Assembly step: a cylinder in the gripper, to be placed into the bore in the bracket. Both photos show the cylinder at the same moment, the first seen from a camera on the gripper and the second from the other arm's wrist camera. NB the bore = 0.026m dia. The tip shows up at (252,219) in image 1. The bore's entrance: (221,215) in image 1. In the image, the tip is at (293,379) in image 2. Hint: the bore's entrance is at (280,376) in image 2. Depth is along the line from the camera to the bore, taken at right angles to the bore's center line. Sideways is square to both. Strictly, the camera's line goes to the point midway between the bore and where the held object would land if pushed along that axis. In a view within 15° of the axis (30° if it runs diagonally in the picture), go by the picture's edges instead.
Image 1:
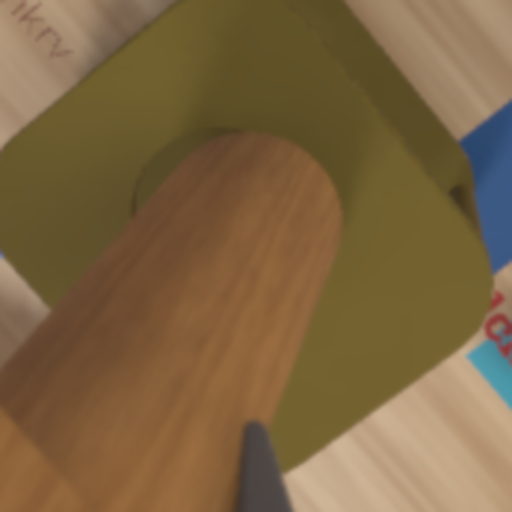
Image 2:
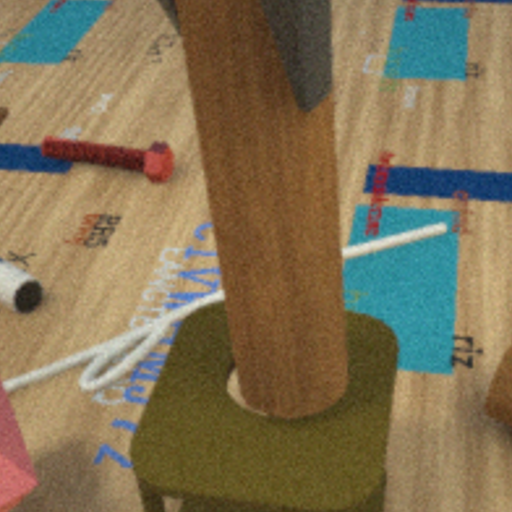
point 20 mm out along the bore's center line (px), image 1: (202,259)
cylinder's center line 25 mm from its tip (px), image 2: (283,292)

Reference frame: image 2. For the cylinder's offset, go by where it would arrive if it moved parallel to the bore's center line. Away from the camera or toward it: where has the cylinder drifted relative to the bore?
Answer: Toward it

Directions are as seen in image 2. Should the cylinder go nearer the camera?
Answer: No
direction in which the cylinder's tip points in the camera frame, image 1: [0.11, -0.27, 0.96]
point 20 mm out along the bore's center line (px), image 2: (277,311)
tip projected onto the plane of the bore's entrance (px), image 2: (293,386)
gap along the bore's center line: 2.2 mm

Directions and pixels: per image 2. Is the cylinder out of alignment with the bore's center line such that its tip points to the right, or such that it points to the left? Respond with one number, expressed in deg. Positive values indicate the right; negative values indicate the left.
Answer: +4

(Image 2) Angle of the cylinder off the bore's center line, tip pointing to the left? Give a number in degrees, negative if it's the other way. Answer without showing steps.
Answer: -4
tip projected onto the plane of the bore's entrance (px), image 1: (254,215)
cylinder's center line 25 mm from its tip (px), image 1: (215,280)

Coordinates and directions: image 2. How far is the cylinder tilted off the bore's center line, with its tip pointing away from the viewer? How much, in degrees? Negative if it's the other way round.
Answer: -3

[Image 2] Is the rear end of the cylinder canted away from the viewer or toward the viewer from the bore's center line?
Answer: away

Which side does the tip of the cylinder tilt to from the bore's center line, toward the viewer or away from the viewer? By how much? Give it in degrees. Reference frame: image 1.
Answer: 3° toward

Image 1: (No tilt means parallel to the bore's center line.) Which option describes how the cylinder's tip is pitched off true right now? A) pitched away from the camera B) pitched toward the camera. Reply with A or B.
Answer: B
